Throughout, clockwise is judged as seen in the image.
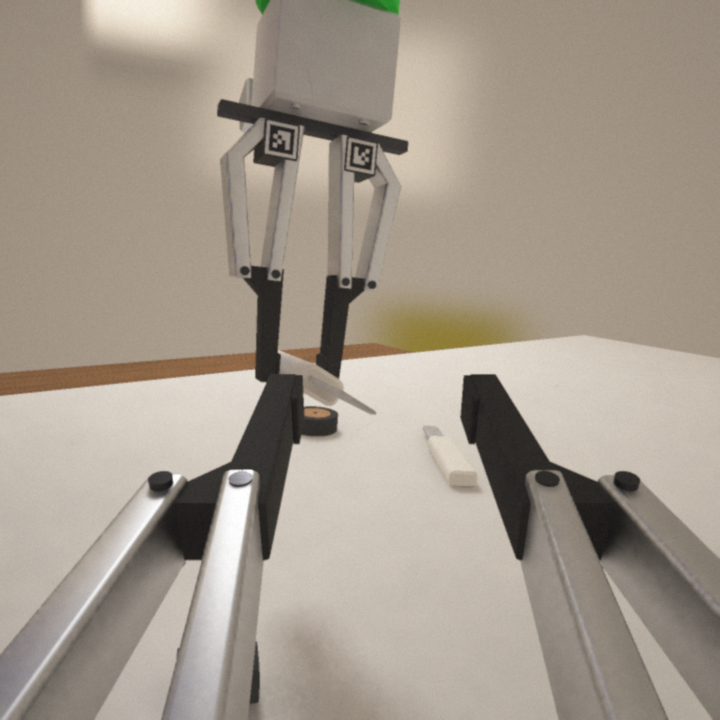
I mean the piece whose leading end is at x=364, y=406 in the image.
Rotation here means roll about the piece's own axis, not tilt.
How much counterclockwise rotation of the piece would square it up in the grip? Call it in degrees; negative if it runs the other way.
+28
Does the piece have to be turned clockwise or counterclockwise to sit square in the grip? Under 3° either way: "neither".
Counterclockwise
